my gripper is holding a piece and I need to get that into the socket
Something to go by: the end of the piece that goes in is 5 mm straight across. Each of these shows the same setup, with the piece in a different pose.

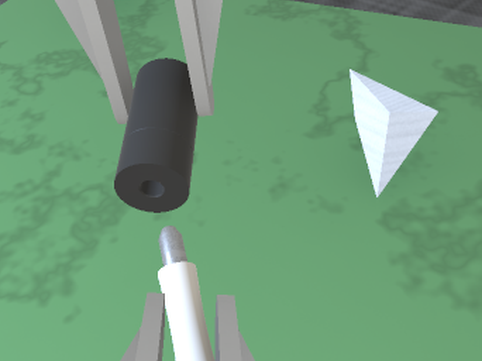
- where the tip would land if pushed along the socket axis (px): (173, 189)
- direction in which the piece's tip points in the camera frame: [-0.20, -0.83, 0.52]
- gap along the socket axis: 11 mm

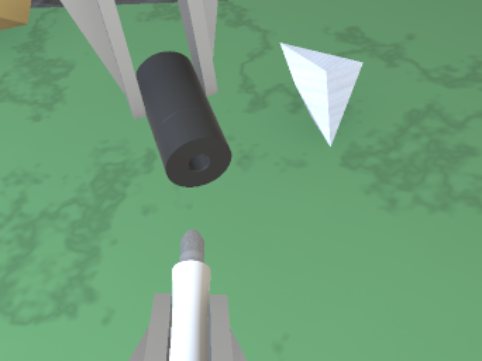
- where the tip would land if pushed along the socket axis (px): (166, 157)
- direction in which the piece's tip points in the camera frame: [0.02, -0.75, 0.66]
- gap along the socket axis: 24 mm

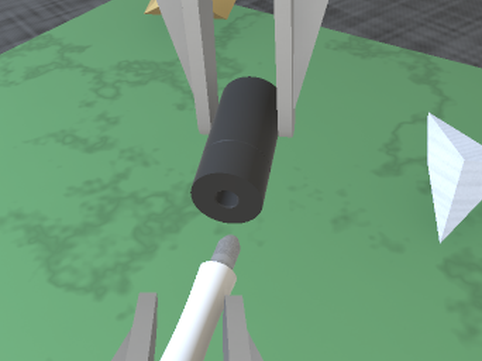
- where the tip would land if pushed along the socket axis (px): (242, 199)
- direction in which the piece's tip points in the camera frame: [0.33, -0.68, 0.66]
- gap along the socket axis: 12 mm

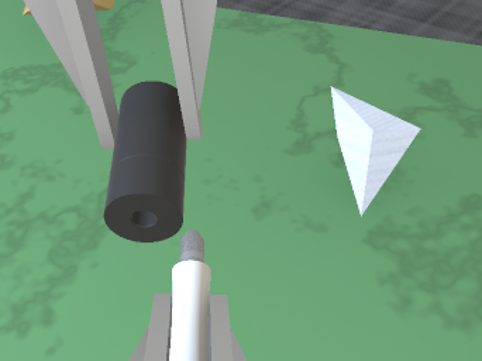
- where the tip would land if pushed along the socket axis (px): (192, 227)
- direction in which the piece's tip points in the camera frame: [0.02, -0.75, 0.66]
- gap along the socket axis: 2 mm

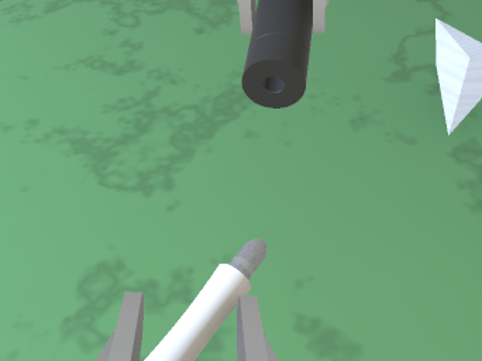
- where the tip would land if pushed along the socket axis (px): (284, 79)
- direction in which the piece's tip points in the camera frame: [0.59, -0.67, 0.45]
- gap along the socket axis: 52 mm

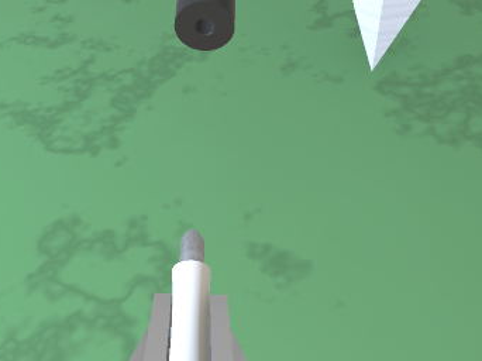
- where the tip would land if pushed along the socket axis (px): (204, 32)
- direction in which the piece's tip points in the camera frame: [0.02, -0.75, 0.66]
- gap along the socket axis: 68 mm
